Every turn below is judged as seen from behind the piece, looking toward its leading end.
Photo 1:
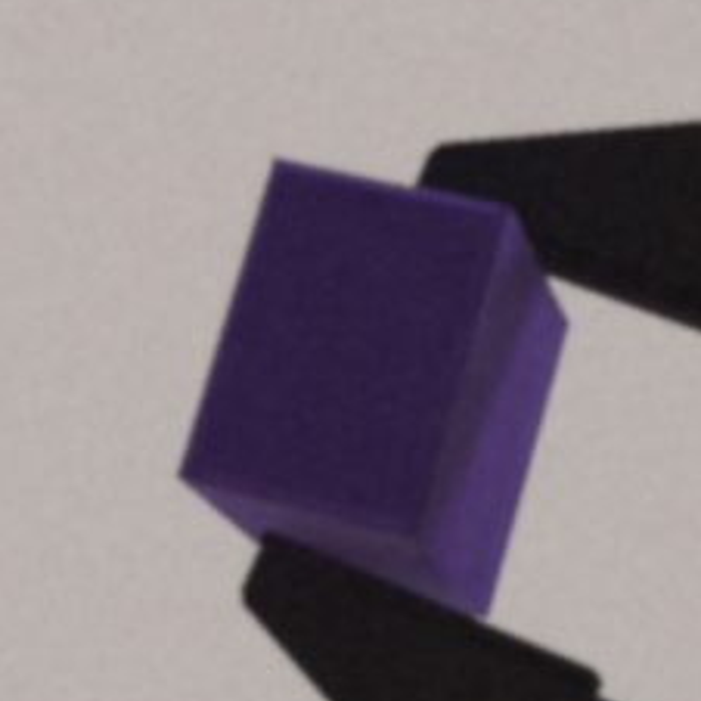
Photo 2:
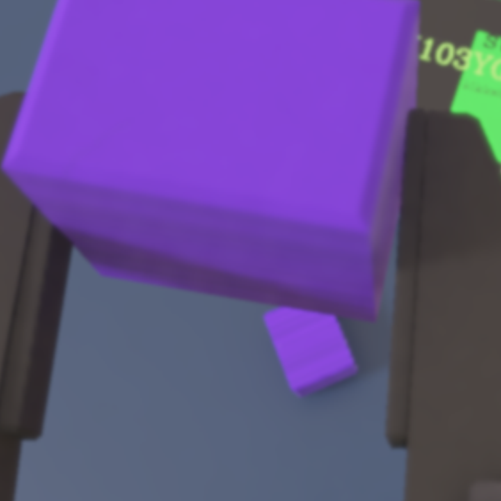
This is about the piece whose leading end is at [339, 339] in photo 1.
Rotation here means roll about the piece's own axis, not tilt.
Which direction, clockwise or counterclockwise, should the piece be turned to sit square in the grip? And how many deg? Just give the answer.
counterclockwise, 7.6°
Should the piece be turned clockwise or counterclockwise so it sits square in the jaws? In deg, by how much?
counterclockwise, 7.6°
